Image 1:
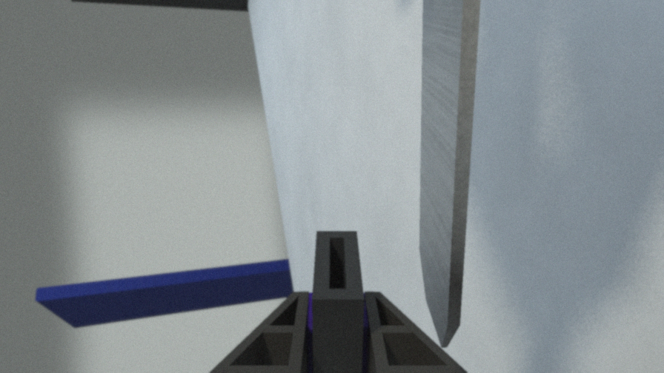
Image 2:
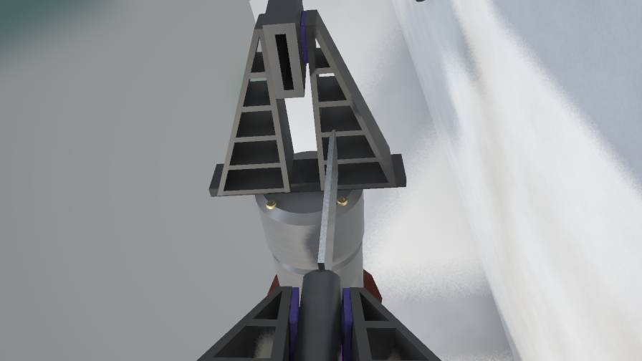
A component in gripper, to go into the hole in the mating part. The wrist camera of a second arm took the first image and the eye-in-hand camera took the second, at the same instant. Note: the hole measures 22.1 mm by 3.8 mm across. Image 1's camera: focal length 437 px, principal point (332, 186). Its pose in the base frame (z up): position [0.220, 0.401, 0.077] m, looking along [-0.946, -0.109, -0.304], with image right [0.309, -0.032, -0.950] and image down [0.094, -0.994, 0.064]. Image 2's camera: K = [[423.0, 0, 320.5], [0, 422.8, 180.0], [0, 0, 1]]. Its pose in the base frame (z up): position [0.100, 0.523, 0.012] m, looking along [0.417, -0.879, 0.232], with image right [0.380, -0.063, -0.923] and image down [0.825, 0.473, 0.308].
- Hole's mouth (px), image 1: (337, 260)
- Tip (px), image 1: (435, 322)
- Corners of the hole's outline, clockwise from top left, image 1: (329, 237), (344, 237), (346, 288), (329, 288)
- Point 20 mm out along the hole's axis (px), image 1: (337, 183)
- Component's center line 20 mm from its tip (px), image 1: (439, 215)
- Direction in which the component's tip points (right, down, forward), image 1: [0.07, 0.92, 0.40]
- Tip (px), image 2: (335, 141)
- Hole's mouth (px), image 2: (284, 63)
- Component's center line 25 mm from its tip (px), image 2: (331, 187)
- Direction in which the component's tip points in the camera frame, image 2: [0.07, -0.71, 0.70]
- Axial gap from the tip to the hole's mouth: 7.8 mm
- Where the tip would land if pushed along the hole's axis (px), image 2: (334, 128)
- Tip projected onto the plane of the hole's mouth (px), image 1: (431, 357)
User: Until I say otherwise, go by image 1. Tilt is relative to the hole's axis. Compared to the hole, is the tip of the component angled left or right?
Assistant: Right.
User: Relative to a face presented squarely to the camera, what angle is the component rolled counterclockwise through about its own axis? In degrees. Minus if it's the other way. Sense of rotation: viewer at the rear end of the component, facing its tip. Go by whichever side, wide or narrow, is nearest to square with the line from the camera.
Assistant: 14
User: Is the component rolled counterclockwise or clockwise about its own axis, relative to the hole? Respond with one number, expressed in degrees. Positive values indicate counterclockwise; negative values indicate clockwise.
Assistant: 1
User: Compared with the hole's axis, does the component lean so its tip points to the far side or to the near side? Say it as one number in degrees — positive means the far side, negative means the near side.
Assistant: 1
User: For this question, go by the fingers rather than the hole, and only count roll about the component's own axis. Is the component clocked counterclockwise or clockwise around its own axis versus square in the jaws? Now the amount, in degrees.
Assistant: Counterclockwise, 6°
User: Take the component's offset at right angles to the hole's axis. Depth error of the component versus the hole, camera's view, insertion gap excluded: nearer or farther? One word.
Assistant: nearer
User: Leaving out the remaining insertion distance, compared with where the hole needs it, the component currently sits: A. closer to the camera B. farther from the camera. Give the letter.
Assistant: A
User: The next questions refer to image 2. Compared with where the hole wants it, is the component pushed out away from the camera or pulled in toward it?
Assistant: Pushed out
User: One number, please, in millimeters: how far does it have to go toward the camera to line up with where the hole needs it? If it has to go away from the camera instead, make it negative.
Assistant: +28.3 mm
